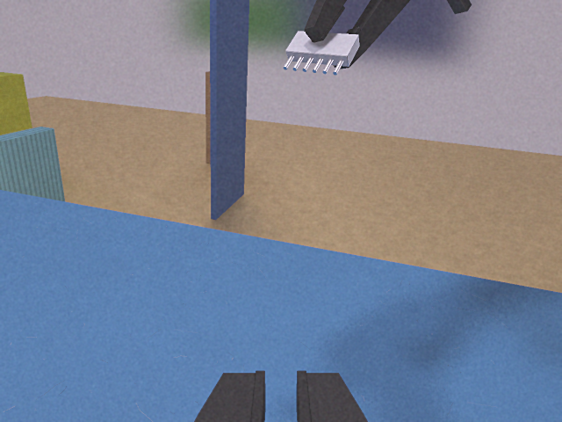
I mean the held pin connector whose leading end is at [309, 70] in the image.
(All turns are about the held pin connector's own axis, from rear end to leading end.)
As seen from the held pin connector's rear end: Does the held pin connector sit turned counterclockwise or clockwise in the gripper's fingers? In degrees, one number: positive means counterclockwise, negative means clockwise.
29.3

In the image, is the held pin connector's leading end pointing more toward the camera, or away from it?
Toward
